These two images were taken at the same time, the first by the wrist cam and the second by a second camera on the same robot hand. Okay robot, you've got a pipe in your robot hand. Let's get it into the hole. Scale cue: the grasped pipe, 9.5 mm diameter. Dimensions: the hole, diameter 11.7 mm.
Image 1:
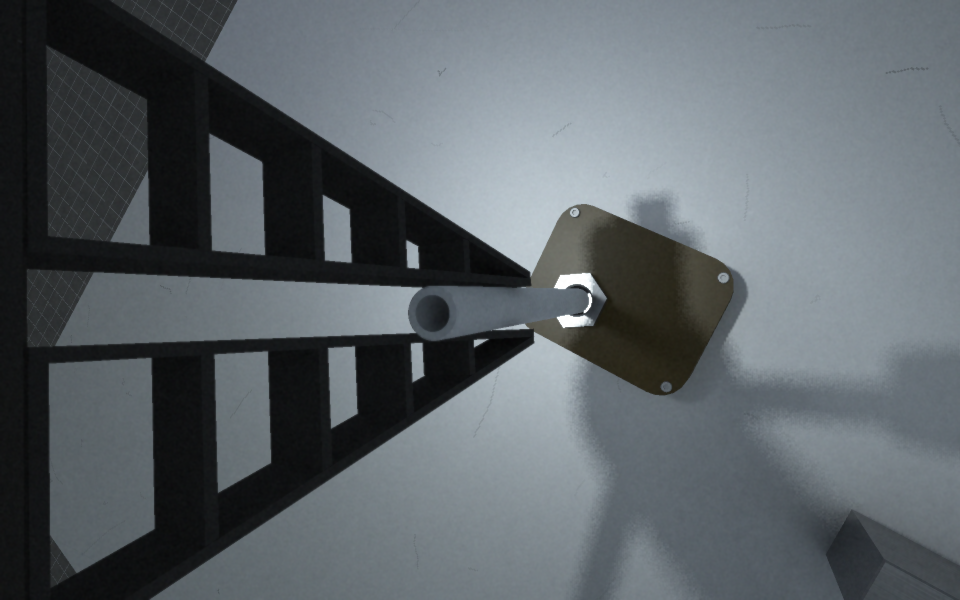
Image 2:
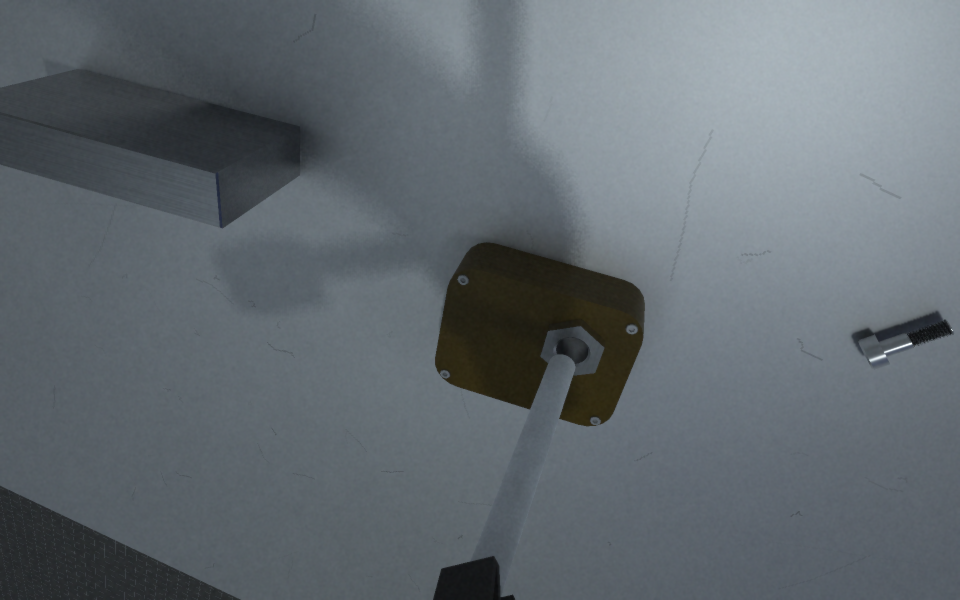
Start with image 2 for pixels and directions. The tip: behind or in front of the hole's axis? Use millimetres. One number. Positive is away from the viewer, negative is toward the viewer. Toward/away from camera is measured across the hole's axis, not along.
0
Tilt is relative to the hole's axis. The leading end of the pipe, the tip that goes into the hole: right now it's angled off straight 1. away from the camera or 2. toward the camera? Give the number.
1
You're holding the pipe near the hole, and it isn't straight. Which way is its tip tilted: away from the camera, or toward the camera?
away
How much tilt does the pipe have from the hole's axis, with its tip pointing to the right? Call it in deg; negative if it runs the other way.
+4
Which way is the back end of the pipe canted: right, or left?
It's canted left.
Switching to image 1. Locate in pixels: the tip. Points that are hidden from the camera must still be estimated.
[577, 300]
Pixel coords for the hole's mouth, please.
[576, 300]
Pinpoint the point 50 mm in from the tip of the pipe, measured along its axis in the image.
[548, 303]
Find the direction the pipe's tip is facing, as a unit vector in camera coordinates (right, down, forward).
[0.33, -0.01, 0.94]
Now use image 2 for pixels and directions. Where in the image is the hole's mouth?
[571, 352]
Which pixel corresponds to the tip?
[562, 365]
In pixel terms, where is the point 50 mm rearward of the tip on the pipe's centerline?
[526, 463]
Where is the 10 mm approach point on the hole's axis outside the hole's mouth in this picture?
[568, 368]
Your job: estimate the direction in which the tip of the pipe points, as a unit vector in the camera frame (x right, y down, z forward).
[0.31, -0.47, 0.83]
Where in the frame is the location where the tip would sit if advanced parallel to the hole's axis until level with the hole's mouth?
[565, 351]
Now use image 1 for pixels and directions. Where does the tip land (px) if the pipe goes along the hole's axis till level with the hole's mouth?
[582, 301]
